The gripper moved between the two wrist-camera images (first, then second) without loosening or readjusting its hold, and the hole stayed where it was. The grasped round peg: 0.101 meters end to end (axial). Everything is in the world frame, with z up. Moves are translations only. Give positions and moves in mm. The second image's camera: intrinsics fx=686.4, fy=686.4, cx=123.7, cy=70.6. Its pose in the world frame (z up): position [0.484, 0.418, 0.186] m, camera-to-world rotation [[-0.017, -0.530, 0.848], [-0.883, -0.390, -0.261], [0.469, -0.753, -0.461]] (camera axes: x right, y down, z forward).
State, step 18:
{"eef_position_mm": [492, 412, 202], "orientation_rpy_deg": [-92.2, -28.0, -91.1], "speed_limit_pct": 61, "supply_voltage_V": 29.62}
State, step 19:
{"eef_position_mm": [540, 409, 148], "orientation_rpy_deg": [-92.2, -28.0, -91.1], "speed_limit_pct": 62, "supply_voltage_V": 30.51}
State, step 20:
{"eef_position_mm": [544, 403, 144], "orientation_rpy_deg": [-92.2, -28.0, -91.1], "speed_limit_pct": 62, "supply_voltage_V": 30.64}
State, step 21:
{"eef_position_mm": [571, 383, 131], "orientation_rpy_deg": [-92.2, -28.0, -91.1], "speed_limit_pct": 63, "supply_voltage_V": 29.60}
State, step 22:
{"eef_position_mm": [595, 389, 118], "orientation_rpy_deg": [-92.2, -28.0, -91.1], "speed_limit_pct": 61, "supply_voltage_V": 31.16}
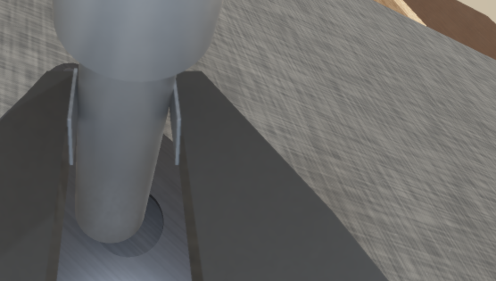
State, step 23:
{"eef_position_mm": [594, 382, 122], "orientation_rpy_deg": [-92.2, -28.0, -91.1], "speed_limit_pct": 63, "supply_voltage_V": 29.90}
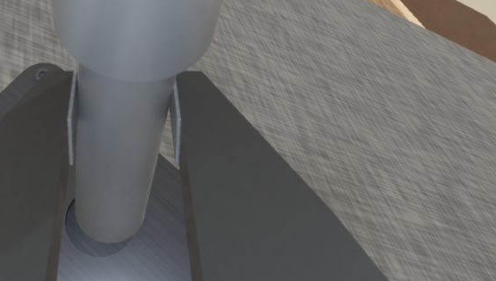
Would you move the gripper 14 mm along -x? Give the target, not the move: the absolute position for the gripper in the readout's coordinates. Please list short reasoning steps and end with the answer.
Now at [594, 382, 122]
Move by [-14, 0, 0]
x: 594 - 14 = 580
y: 382 + 0 = 382
z: 122 + 0 = 122
Answer: [580, 382, 122]
